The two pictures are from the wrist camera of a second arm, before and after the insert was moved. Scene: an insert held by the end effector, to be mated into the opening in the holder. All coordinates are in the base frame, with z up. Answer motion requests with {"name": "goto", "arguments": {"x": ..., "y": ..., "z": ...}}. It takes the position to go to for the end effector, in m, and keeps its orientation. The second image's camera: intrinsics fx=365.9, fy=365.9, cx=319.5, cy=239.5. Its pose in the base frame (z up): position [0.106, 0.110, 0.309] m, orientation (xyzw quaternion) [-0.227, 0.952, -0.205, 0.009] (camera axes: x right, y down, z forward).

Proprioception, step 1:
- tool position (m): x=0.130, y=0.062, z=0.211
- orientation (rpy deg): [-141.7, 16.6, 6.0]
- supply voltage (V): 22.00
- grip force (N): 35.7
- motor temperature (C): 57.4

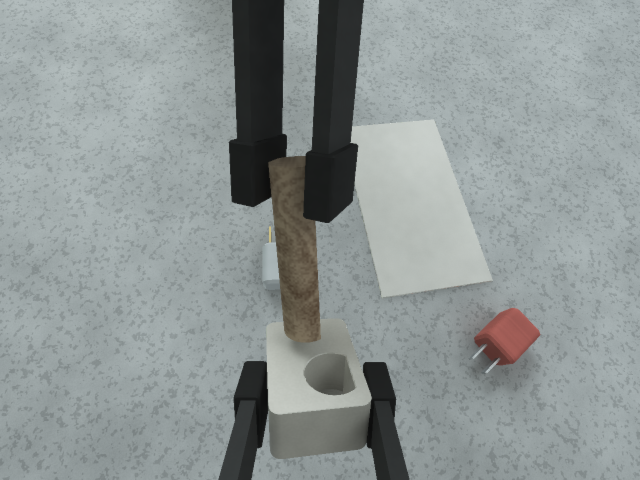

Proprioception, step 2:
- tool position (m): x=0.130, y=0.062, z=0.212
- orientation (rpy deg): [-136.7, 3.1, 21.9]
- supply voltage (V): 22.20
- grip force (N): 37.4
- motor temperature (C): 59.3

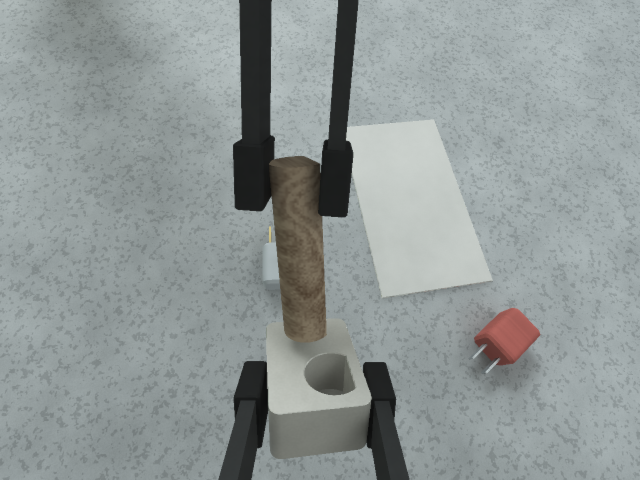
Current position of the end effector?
x=0.130, y=0.062, z=0.212
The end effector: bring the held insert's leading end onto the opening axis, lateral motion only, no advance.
{"name": "goto", "arguments": {"x": 0.118, "y": 0.068, "z": 0.222}}
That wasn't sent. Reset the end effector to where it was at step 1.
{"name": "goto", "arguments": {"x": 0.130, "y": 0.062, "z": 0.211}}
